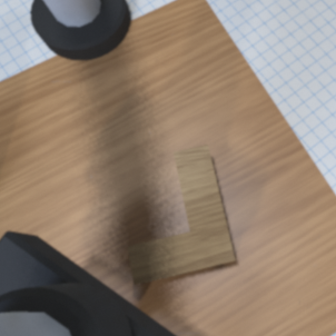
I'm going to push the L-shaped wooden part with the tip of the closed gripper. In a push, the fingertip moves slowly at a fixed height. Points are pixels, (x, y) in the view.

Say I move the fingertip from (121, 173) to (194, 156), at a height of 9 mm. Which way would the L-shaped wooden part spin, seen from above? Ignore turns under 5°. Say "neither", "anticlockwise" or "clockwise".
clockwise
